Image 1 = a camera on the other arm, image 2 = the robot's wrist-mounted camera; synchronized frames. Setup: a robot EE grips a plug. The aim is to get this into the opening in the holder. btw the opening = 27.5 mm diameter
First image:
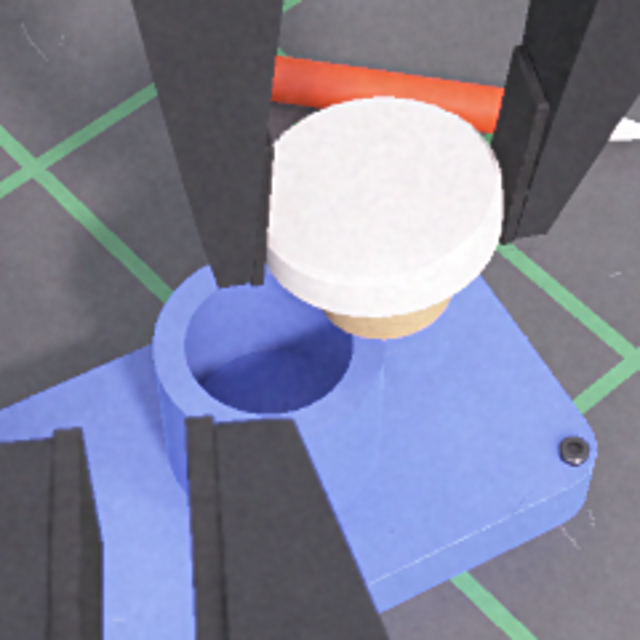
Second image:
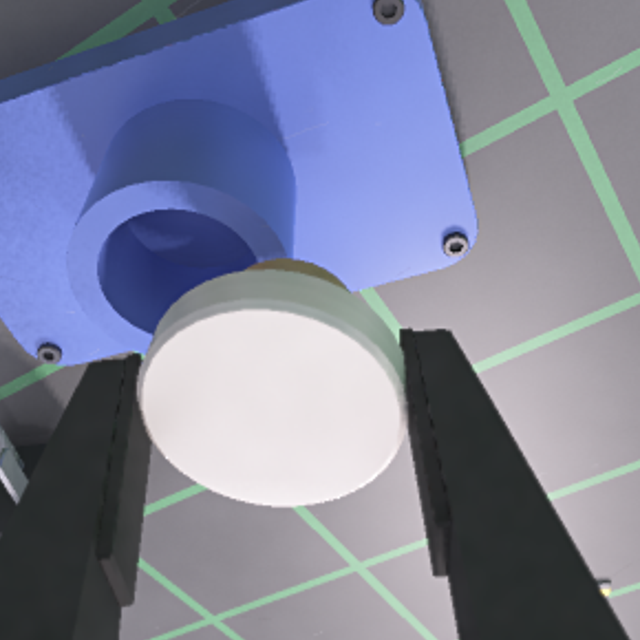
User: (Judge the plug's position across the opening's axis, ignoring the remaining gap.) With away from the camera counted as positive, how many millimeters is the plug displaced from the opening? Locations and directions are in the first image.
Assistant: 3.8 mm

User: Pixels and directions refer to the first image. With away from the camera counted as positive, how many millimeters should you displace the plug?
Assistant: -3.8 mm

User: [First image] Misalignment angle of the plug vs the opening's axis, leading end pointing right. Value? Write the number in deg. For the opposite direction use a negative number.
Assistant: +5.1
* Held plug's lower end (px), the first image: (384, 284)
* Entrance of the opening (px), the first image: (268, 342)
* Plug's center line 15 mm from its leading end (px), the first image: (378, 222)
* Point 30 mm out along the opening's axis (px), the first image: (263, 229)
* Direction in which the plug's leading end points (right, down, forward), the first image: [0.11, 0.57, 0.81]
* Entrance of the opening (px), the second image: (180, 279)
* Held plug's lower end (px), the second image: (289, 317)
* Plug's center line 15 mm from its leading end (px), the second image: (278, 377)
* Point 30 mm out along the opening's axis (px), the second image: (151, 405)
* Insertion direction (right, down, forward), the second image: [0.00, -0.64, 0.77]
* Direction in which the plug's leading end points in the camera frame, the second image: [0.08, -0.58, 0.81]
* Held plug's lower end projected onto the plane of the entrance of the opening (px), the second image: (292, 277)
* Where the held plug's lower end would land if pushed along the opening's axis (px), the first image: (382, 323)

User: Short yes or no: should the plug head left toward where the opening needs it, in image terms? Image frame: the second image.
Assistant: Yes

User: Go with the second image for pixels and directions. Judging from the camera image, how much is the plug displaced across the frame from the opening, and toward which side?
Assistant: 18.4 mm toward the right
